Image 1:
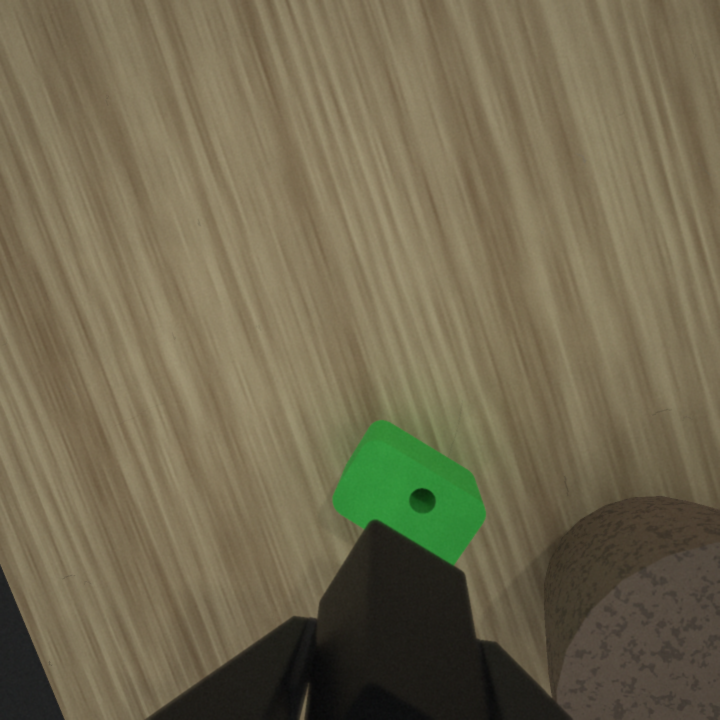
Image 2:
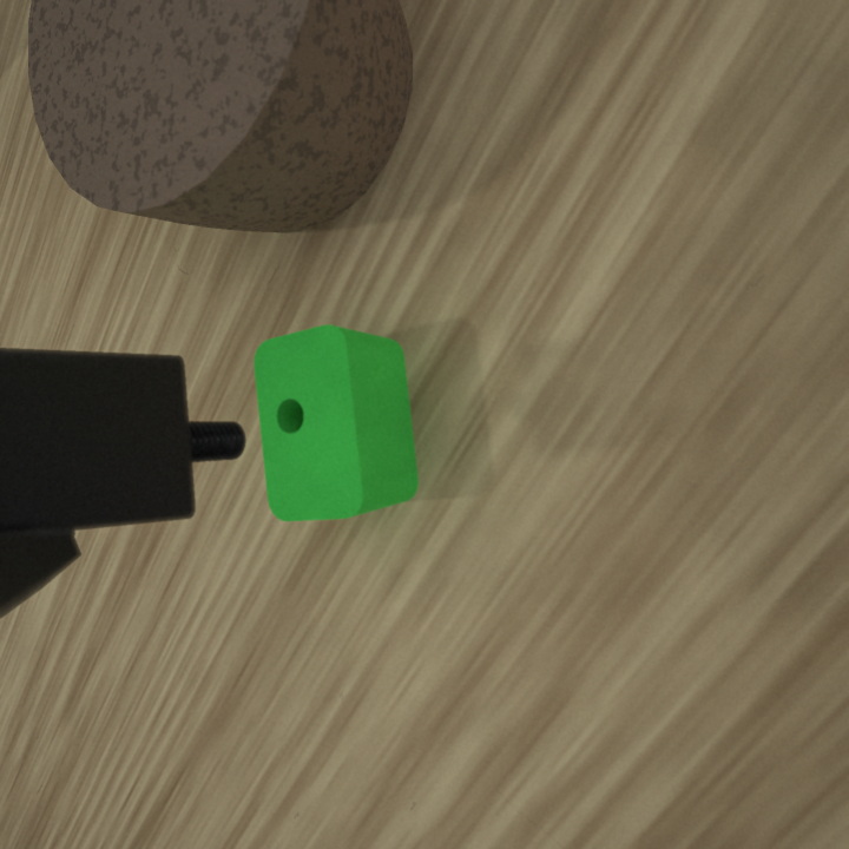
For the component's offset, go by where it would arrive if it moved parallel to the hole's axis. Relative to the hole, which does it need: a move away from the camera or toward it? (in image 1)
toward

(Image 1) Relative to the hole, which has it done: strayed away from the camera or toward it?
away

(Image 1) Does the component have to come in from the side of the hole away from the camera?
Yes

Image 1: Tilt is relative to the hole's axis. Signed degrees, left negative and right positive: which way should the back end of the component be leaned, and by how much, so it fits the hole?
-3°

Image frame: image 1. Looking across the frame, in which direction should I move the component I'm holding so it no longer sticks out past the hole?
To the right.

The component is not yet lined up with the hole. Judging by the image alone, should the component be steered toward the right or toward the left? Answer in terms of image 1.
Toward the right

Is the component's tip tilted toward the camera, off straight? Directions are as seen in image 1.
No.

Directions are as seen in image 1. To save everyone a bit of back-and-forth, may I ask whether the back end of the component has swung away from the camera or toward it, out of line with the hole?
Toward

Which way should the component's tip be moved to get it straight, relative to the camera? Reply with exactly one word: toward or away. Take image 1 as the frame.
toward
